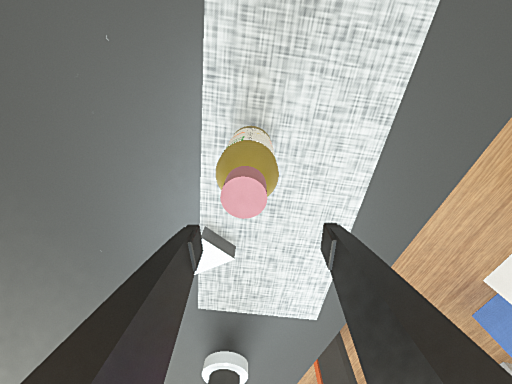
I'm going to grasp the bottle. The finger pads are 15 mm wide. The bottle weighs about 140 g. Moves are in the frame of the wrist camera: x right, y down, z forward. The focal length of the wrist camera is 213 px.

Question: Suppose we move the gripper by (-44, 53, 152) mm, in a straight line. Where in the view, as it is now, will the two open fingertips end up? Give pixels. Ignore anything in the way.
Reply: (197, 254) and (247, 253)

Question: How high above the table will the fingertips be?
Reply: 39 mm

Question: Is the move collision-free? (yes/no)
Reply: yes

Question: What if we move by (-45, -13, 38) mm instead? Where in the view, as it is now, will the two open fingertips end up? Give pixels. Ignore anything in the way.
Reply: (152, 207) and (240, 205)

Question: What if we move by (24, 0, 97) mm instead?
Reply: (252, 216) and (315, 215)

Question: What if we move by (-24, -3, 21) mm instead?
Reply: (172, 226) and (272, 224)

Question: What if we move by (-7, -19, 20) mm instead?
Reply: (199, 199) and (300, 198)

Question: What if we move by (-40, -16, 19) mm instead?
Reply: (144, 205) and (245, 203)

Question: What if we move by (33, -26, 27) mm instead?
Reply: (262, 189) and (359, 187)

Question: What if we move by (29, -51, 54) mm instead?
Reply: (256, 156) and (337, 154)

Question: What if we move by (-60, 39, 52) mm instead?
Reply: (141, 274) and (221, 273)
